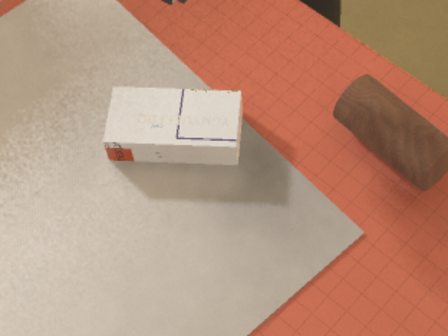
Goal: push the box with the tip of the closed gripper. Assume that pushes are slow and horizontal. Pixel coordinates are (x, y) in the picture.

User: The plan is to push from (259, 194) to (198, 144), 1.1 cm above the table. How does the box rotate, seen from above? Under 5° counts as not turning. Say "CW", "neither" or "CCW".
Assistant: CCW
